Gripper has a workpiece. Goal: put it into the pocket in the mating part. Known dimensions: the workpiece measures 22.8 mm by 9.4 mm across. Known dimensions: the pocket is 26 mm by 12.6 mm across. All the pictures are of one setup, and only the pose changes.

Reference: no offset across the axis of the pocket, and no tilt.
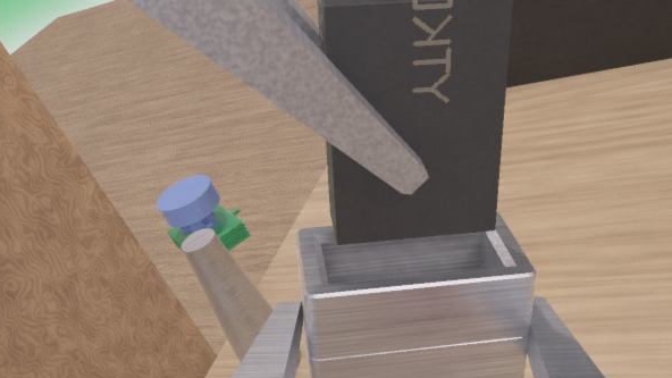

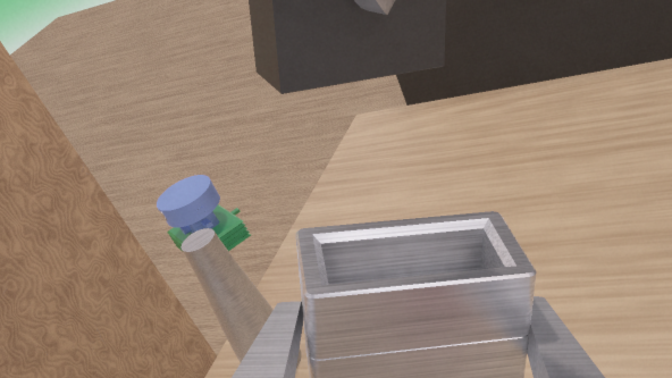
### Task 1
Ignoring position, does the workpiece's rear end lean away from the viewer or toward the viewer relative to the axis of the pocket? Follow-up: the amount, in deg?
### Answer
0 deg

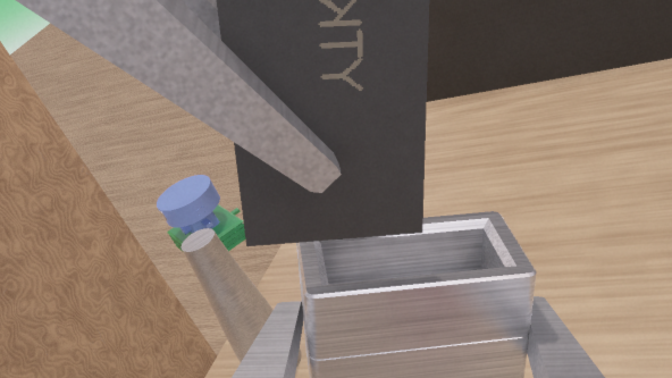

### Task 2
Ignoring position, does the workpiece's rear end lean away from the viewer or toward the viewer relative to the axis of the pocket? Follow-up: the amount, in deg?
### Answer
1 deg toward

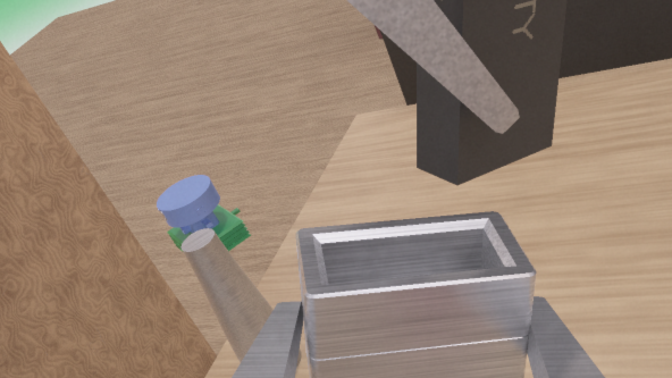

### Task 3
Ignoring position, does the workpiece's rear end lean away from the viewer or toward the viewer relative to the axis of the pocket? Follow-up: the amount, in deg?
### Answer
0 deg

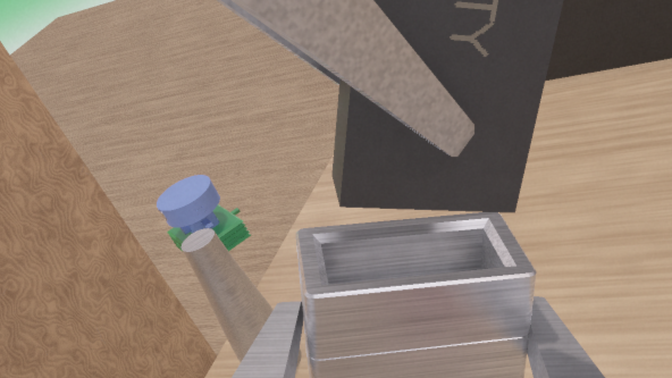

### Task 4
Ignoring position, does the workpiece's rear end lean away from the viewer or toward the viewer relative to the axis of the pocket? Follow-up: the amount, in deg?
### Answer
2 deg away

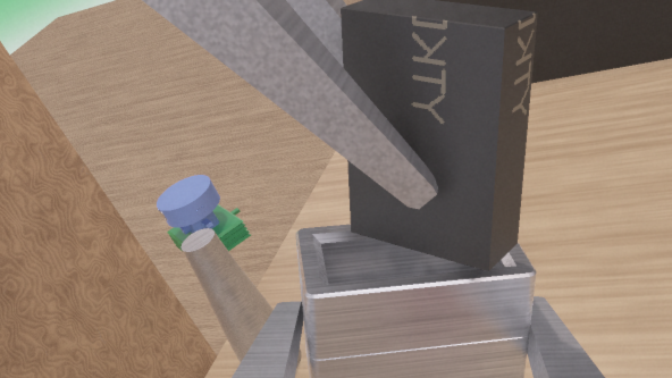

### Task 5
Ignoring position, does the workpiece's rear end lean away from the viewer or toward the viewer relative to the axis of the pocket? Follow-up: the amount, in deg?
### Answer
1 deg away

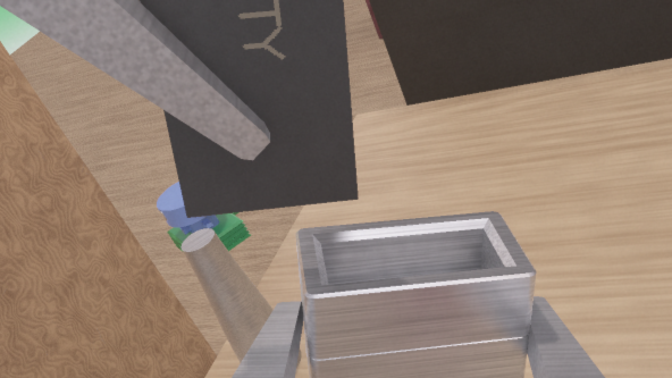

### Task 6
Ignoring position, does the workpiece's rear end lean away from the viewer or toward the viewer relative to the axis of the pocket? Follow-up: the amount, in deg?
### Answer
0 deg
